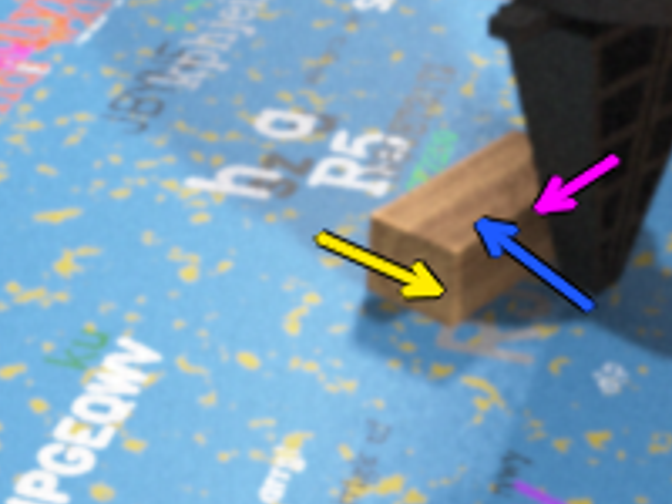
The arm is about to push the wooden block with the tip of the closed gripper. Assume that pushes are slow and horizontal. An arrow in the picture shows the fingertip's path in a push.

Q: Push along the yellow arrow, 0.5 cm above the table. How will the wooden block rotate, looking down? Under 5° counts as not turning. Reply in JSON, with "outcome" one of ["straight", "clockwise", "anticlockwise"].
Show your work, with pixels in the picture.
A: The push goes from (321, 238) to (436, 290).
In the picture, it goes mostly right.
The center of mass is at (484, 223). Projected to the push's height, it's at (482, 246).
The push's line passes below the center of mass.
Pushing right, below the center of mass, turns it counterclockwise.
Answer: {"outcome": "anticlockwise"}
